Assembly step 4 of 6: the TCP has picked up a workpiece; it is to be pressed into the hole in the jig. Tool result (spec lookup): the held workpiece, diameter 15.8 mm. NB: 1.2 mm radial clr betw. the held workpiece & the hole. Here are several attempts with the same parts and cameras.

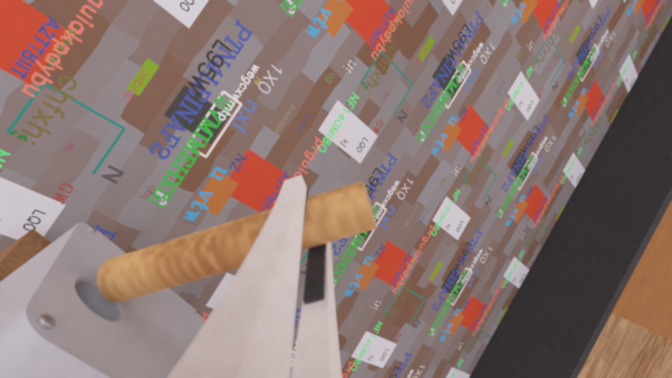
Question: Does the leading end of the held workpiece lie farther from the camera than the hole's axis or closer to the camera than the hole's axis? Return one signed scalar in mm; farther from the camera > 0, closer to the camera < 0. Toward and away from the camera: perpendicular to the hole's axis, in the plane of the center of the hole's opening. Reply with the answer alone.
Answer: 5.5
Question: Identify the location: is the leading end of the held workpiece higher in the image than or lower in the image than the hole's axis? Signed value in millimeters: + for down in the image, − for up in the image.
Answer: -1.6
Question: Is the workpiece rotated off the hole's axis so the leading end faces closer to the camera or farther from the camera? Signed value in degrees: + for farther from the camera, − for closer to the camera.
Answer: 26.8
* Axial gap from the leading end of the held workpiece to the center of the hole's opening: 5.6 mm

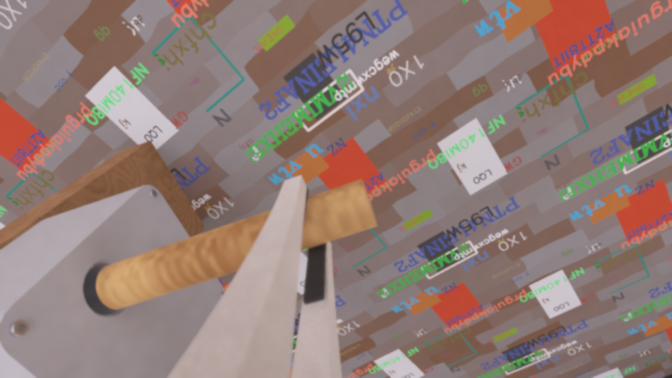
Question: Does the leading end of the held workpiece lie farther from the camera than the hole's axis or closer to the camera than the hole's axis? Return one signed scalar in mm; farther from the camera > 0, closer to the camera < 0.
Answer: 0.0
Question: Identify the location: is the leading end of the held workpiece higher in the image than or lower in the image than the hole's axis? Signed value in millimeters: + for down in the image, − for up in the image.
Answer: 0.2
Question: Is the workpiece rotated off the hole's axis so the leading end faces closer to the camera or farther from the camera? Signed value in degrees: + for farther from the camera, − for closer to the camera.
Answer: -1.0
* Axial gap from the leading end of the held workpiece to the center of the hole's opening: 2.7 mm

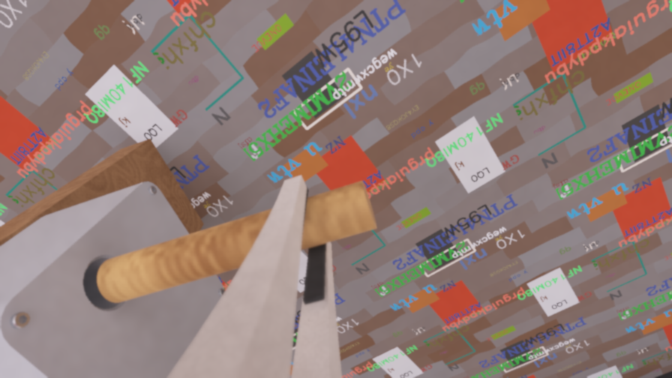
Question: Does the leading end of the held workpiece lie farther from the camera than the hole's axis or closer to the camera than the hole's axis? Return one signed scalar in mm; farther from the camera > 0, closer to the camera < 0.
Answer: 0.0
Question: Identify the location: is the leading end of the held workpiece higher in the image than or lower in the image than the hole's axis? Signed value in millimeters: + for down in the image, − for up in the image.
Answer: 0.0
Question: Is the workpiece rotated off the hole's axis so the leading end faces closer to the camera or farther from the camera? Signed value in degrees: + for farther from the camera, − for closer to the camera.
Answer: 0.0
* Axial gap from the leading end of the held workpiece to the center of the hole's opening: 3.3 mm

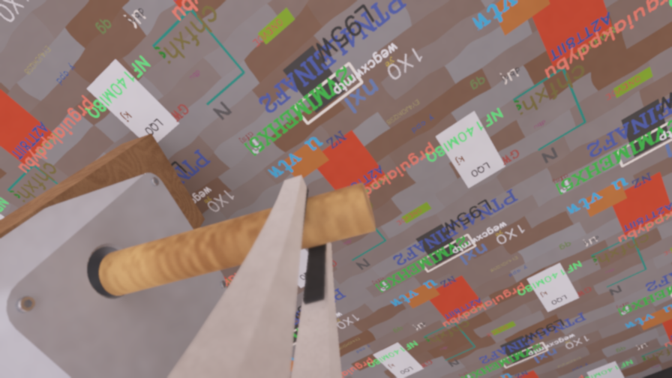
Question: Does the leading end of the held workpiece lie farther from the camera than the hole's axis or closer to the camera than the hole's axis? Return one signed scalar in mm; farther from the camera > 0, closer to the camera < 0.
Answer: 0.8
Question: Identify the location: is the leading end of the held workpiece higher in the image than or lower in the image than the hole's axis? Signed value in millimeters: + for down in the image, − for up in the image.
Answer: 1.6
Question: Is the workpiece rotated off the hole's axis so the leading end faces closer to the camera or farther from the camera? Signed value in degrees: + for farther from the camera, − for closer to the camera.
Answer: 1.4
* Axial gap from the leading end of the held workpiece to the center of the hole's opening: 1.4 mm

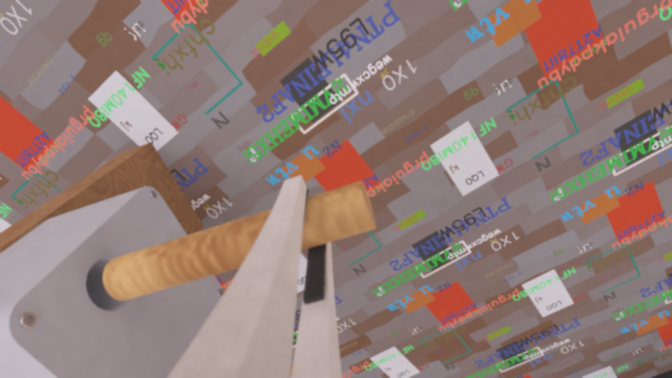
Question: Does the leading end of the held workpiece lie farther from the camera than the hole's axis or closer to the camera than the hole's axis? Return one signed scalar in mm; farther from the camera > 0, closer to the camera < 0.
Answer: -2.5
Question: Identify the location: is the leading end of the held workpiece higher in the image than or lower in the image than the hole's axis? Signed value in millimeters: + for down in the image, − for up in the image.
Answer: -0.7
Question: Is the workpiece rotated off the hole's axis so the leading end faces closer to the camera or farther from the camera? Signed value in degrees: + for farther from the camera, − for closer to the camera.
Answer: 1.9
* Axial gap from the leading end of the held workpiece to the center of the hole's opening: 7.7 mm

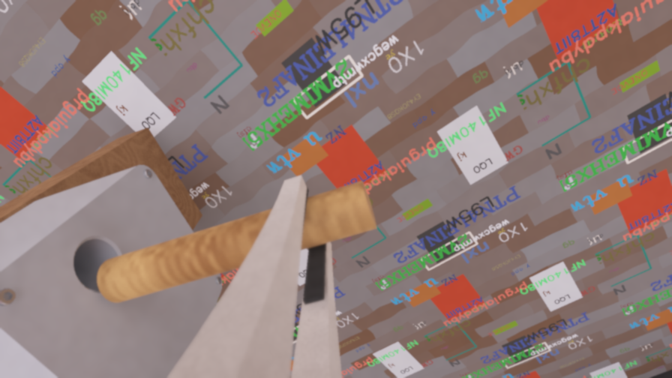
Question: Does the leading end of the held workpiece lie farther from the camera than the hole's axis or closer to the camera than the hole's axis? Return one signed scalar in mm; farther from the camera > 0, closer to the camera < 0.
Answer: 3.5
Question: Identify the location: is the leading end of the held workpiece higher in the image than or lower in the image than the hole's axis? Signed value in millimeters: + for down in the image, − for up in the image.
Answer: 7.0
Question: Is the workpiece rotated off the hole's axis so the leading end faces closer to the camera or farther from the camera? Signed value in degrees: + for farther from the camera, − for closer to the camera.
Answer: -0.2
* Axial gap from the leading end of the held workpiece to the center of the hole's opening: 1.1 mm

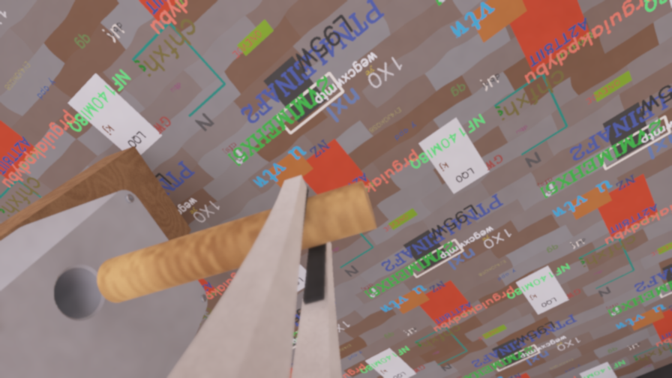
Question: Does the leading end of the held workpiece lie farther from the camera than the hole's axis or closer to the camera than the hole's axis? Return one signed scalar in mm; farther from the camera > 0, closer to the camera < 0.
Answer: 0.8
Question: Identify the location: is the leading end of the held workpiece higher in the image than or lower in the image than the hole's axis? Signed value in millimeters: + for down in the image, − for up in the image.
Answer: -0.2
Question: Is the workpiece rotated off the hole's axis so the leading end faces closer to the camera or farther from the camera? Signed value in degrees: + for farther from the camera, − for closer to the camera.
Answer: 0.3
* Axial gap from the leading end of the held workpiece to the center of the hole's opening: 14.0 mm

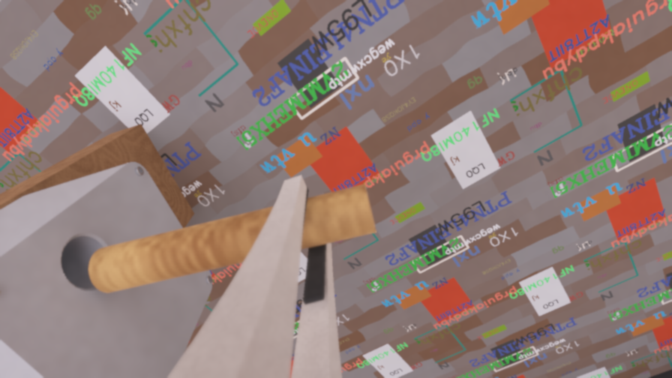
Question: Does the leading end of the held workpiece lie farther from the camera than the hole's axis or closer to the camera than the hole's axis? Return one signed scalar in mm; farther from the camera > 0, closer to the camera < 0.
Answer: 2.6
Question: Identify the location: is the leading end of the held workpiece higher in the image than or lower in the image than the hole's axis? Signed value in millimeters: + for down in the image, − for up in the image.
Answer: 4.6
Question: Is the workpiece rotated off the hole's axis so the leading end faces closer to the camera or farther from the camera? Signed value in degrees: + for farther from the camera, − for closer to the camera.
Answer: -1.1
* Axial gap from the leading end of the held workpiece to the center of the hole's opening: 3.9 mm
